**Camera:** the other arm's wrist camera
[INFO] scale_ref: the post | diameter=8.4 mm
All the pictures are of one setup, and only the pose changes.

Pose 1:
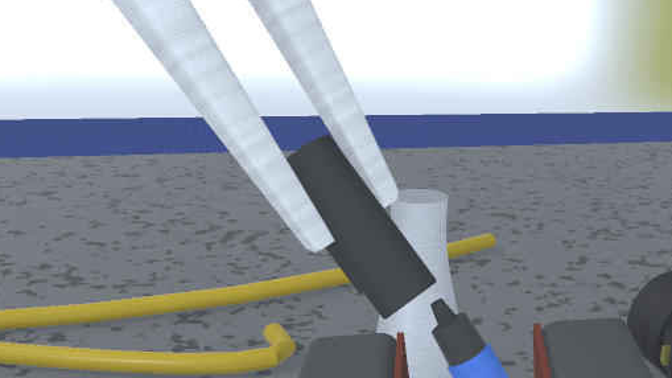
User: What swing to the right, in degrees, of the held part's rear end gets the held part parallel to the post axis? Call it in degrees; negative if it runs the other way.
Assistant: +6

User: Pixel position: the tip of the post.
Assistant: (436, 301)

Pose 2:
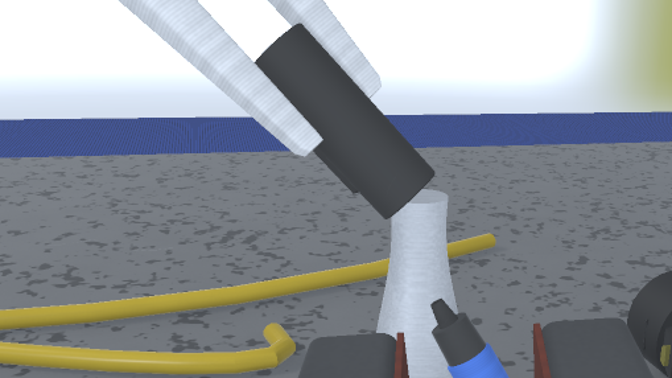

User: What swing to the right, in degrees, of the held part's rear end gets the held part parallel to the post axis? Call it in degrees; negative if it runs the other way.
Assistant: +13

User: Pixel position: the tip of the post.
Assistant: (436, 301)

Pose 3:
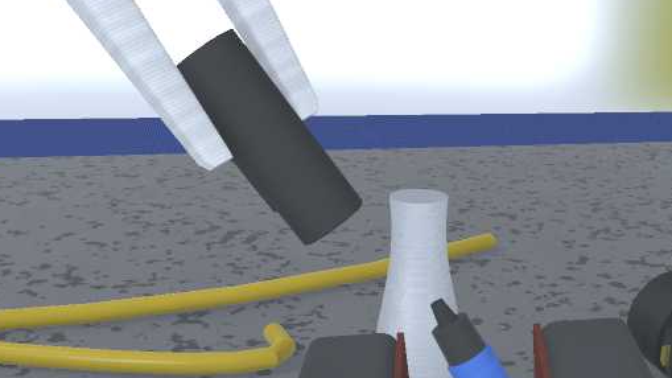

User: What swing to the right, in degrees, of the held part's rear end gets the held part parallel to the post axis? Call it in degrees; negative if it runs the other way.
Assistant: +6

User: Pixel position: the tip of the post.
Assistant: (436, 301)

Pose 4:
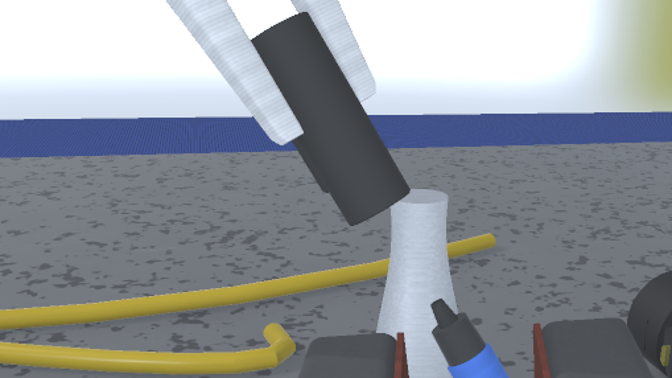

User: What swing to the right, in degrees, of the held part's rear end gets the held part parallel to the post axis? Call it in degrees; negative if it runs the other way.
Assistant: 0

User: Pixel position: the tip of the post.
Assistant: (436, 301)

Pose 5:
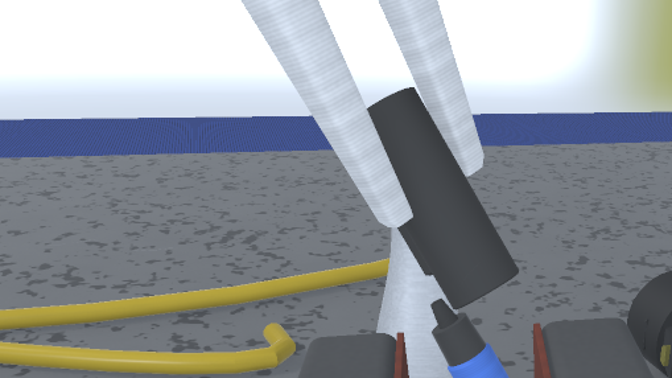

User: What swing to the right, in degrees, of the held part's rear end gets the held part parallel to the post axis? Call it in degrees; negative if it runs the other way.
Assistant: 0

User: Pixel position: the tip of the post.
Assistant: (436, 301)

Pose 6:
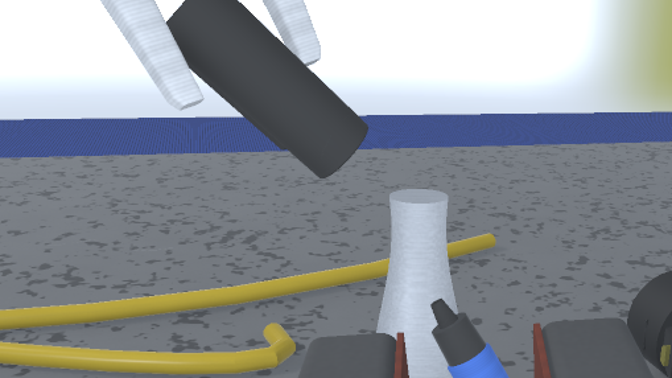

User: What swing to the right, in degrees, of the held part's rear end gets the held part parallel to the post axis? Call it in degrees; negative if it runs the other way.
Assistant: +17

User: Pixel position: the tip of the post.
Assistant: (436, 301)

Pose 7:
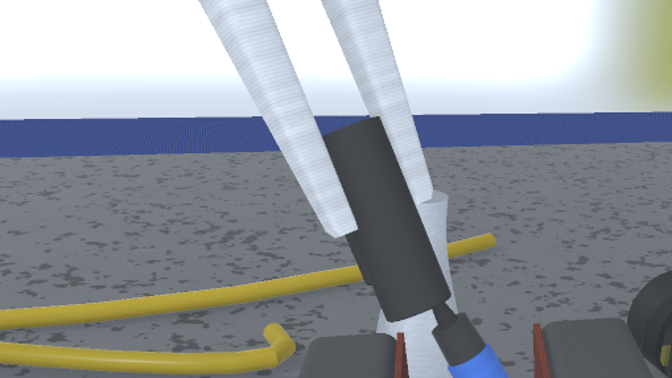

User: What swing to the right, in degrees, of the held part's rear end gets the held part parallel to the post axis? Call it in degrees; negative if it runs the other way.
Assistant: -9

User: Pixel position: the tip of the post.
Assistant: (436, 301)

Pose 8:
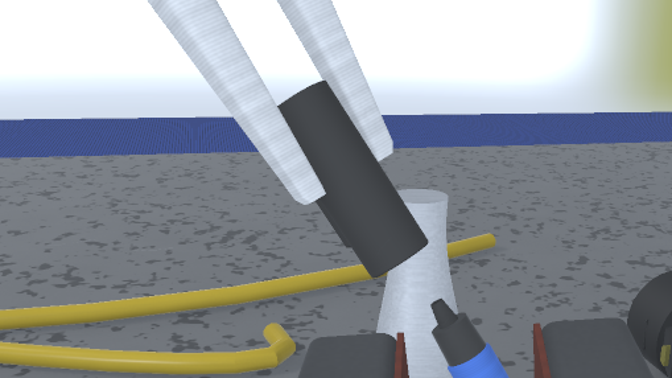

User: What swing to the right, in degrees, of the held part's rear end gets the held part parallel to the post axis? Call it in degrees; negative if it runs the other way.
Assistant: +2

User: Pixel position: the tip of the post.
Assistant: (436, 301)
